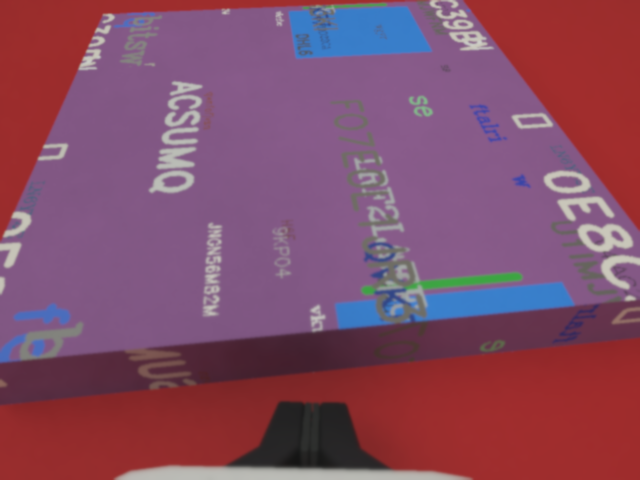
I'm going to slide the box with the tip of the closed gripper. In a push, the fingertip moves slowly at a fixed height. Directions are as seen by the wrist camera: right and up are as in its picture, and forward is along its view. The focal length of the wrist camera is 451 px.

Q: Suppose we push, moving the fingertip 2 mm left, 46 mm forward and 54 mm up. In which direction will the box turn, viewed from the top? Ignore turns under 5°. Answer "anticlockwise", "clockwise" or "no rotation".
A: no rotation
